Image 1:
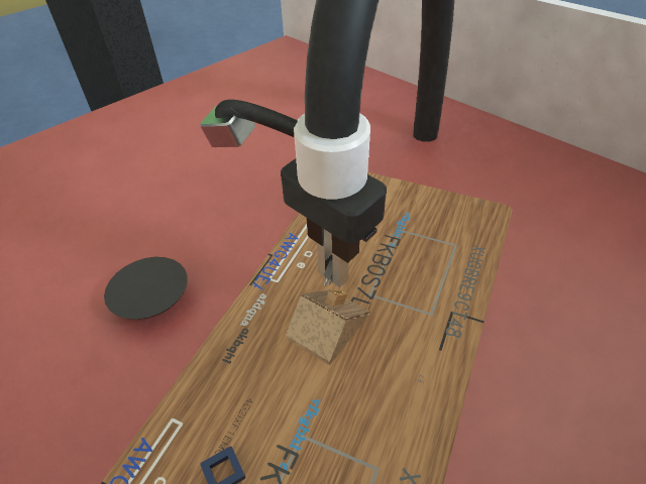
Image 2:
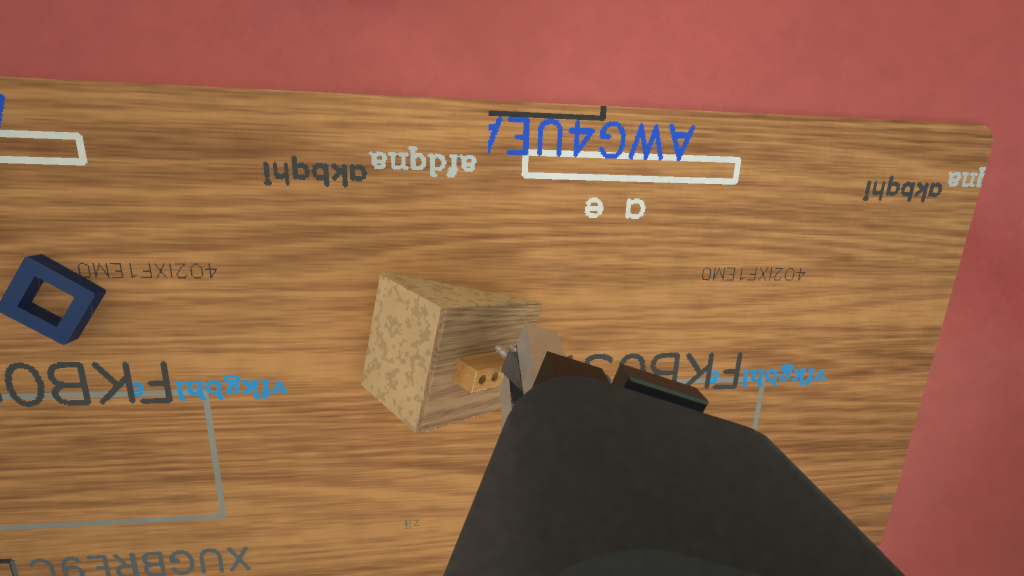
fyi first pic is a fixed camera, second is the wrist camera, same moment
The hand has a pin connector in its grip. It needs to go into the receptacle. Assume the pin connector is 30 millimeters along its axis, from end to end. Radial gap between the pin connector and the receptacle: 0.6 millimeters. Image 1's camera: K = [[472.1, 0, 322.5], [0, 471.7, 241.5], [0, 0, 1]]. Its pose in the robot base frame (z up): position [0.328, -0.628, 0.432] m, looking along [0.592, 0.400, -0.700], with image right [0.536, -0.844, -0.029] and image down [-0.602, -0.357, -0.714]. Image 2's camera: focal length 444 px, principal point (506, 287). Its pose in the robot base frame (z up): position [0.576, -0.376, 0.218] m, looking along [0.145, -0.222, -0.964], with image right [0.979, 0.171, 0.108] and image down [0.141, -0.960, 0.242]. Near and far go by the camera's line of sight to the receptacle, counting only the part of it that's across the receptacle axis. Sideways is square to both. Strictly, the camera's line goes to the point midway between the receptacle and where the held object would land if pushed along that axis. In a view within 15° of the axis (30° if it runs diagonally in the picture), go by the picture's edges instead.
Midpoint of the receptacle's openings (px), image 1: (338, 292)
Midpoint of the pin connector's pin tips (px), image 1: (329, 283)
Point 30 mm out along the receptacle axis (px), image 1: (348, 267)
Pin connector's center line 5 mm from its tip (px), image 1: (330, 280)
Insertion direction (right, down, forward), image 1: [-0.36, 0.92, 0.16]
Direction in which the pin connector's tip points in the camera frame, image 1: [-0.37, 0.87, 0.34]
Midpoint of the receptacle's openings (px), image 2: (495, 377)
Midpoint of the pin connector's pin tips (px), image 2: (511, 347)
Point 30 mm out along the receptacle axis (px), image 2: (548, 409)
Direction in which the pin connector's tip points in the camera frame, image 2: [-0.57, -0.41, 0.71]
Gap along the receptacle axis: 3.0 mm
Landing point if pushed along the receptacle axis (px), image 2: (506, 345)
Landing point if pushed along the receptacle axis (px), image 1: (328, 286)
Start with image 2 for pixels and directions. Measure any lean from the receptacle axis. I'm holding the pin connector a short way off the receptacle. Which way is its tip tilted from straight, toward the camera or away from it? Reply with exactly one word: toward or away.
away
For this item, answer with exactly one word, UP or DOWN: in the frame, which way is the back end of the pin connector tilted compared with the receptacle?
DOWN
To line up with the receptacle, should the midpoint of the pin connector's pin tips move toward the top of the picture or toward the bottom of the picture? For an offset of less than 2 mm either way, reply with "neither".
Down
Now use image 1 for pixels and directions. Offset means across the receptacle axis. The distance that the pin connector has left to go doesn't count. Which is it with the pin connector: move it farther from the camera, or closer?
Move it closer to the camera, 7.9 mm.
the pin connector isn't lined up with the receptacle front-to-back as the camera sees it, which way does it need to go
forward, toward the camera
